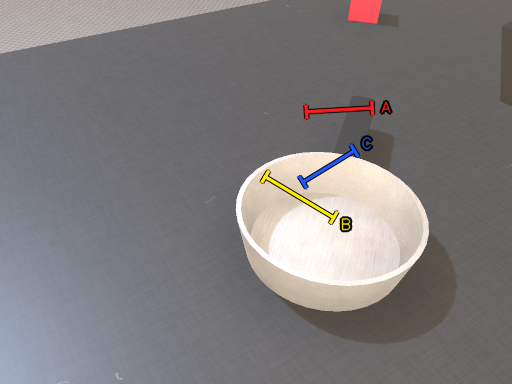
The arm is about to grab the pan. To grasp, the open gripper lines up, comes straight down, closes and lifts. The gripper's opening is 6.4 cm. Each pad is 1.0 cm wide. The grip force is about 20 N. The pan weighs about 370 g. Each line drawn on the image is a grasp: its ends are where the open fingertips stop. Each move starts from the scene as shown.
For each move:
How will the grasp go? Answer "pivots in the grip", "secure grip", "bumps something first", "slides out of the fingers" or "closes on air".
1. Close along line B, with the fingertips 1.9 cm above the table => pivots in the grip
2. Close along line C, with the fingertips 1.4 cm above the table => bumps something first
